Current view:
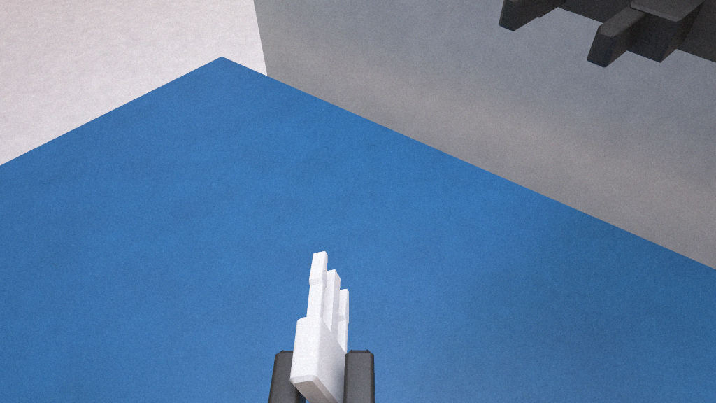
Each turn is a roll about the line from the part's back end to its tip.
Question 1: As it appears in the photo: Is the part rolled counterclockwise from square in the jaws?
Yes
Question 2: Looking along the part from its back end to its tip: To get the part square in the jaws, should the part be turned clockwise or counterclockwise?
Clockwise
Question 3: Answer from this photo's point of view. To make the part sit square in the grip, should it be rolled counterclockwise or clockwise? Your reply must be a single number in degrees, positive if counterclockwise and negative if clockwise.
-16
